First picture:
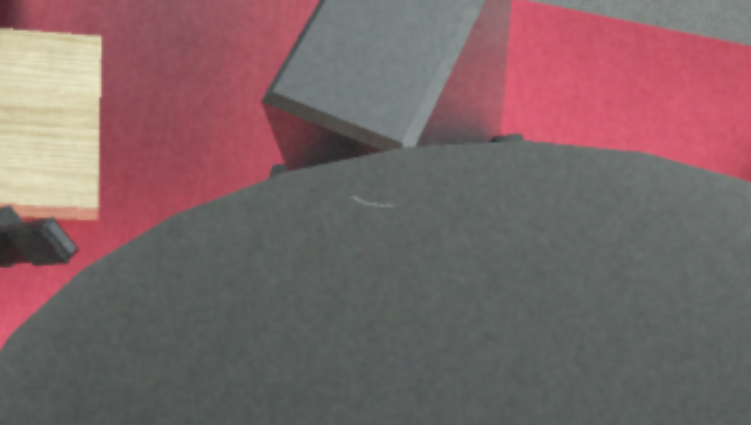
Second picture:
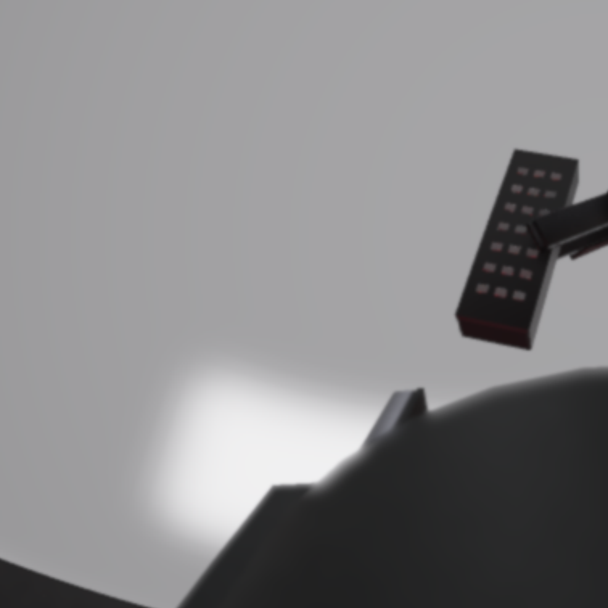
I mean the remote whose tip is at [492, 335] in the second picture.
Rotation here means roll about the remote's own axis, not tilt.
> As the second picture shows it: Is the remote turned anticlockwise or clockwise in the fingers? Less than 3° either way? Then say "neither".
anticlockwise
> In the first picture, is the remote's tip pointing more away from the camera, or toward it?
away
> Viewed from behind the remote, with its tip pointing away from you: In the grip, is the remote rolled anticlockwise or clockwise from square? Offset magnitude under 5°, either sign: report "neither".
clockwise
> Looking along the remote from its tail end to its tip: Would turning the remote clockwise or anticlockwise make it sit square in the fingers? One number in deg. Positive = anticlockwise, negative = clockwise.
31
